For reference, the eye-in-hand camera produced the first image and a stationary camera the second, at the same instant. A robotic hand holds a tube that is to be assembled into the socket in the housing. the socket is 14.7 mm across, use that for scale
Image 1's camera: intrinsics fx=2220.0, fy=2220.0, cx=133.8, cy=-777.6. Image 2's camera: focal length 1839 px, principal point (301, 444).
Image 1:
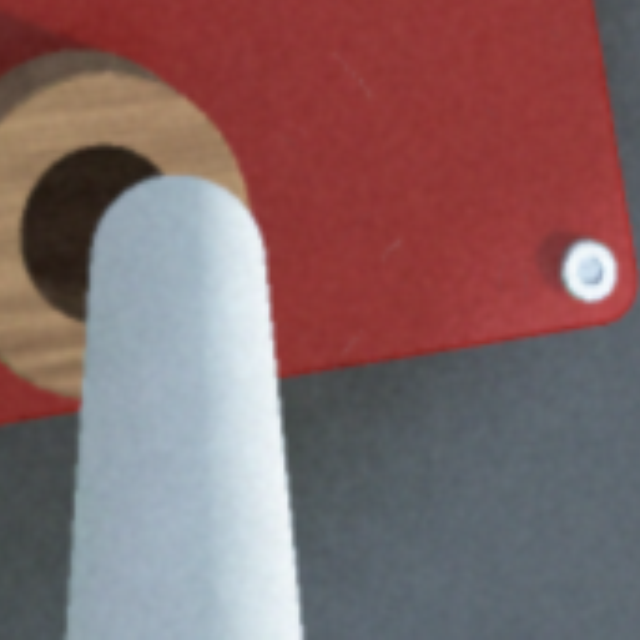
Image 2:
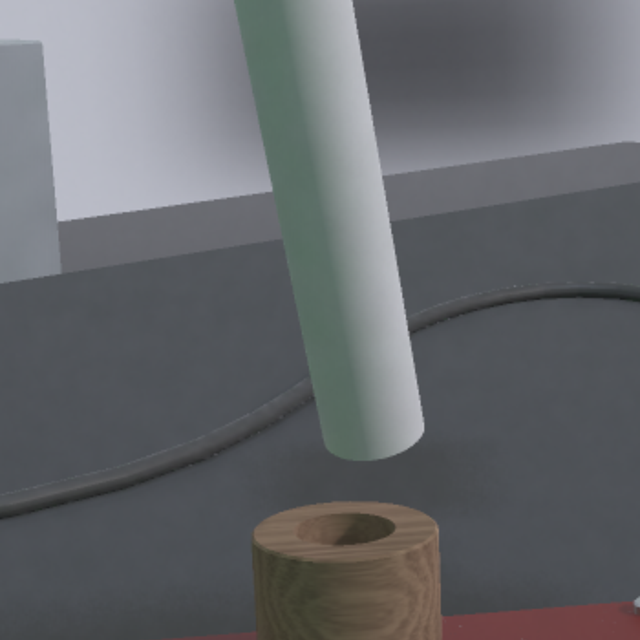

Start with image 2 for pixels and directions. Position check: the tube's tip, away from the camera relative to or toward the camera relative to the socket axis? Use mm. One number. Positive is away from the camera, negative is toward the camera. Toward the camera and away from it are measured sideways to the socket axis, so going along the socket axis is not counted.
0
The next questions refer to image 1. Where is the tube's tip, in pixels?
(177, 261)
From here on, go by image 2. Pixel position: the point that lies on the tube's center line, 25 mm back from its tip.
(344, 275)
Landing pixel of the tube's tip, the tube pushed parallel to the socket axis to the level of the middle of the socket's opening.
(377, 527)
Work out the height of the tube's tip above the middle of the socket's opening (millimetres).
14 mm
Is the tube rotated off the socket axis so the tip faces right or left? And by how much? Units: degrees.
right, 7°
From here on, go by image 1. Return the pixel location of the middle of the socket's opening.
(102, 233)
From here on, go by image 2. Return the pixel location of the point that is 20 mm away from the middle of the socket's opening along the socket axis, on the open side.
(338, 393)
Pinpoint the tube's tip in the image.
(374, 432)
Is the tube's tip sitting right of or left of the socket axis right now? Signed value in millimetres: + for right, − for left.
5
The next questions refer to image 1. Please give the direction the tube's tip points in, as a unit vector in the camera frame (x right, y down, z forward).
[0.01, -0.01, 1.00]
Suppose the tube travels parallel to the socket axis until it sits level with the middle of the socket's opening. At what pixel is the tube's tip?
(155, 232)
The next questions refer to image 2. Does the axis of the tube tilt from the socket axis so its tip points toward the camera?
no
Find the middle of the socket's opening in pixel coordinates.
(344, 528)
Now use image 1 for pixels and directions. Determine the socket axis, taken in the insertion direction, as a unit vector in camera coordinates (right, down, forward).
[-0.12, 0.27, 0.96]
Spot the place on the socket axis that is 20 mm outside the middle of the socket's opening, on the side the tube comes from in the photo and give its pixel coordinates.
(128, 275)
